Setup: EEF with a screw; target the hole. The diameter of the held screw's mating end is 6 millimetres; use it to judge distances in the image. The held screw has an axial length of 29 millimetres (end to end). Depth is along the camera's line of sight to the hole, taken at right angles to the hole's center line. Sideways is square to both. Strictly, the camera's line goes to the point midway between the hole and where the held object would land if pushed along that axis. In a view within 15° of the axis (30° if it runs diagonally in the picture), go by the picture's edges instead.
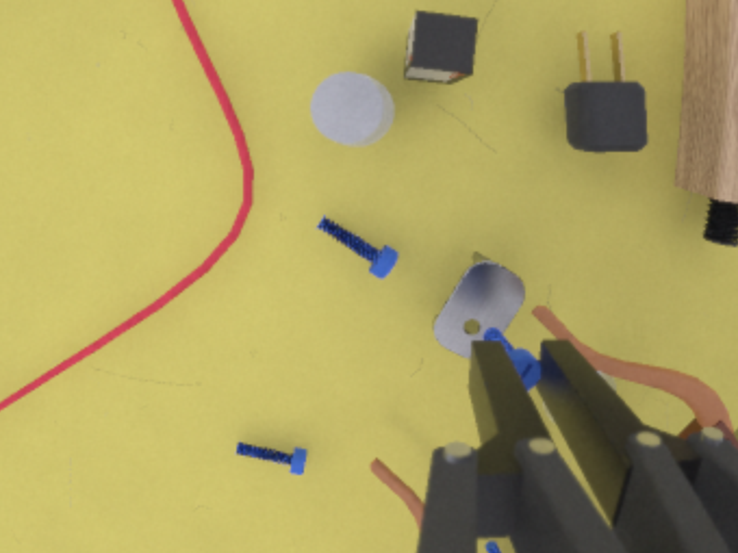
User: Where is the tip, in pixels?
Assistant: [491, 335]

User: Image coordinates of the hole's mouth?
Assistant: [471, 327]

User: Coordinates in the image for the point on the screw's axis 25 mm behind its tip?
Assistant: [517, 368]

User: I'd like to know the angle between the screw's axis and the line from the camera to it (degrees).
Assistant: 28.2°

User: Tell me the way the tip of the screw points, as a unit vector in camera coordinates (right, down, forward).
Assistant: [-0.10, -0.34, 0.93]

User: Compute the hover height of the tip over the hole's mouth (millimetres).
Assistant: 16.5 mm

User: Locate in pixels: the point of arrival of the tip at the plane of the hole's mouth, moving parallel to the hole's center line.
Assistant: [482, 317]

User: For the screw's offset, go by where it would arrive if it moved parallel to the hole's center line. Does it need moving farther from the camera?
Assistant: Yes.

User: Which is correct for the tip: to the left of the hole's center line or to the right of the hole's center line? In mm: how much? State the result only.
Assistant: right, 5.0 mm

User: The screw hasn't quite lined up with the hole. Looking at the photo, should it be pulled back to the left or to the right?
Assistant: It should be pulled back to the left.

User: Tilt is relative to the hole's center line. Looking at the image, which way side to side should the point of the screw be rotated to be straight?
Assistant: Right

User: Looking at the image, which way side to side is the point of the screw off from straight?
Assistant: Left
